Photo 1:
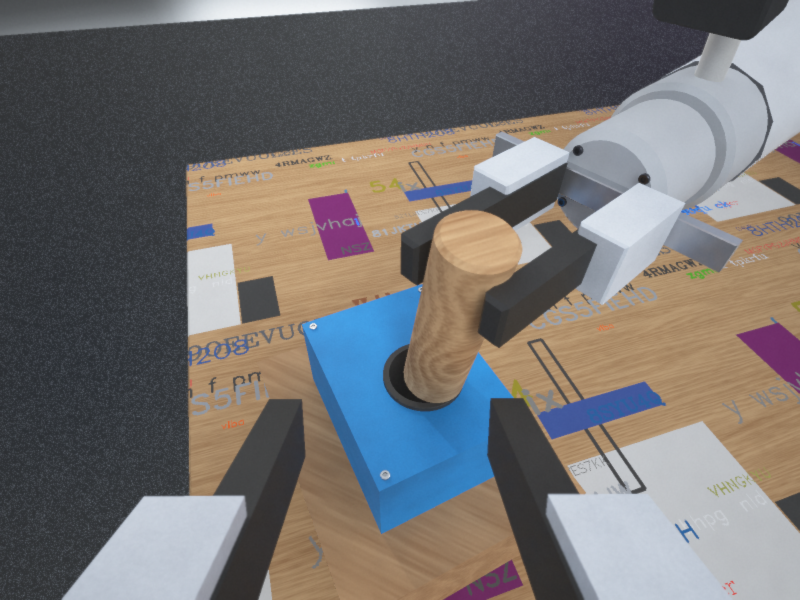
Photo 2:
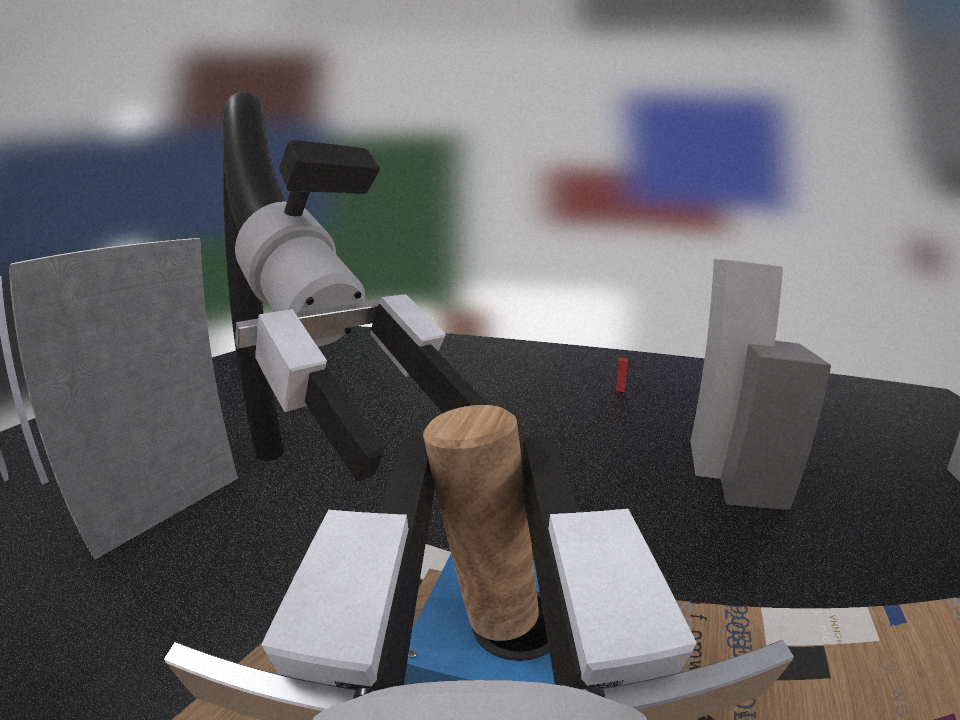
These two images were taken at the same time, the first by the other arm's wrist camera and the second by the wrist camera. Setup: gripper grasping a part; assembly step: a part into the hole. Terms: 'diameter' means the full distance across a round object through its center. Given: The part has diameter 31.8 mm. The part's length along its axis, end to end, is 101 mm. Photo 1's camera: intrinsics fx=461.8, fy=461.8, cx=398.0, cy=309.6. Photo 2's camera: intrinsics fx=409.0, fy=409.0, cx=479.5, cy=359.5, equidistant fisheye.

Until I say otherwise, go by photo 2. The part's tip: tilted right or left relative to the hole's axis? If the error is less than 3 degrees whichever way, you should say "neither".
right

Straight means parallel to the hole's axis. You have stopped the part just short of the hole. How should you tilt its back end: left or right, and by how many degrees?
Right, 8°

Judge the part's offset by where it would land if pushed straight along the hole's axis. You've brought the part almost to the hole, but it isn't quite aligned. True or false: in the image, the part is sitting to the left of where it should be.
True

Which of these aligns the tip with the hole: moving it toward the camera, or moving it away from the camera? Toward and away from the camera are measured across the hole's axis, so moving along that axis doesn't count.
away
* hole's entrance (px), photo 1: [423, 373]
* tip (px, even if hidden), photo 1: [433, 376]
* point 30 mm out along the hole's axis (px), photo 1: [426, 336]
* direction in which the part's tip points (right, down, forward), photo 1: [-0.10, 0.60, 0.79]
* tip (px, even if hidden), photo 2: [504, 616]
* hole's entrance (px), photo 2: [519, 620]
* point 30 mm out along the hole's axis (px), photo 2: [523, 578]
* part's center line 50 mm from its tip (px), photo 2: [489, 538]
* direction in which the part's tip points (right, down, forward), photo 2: [0.15, 0.96, 0.26]
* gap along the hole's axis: 3.8 mm
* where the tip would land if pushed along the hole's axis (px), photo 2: [503, 621]
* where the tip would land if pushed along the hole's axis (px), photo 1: [432, 381]
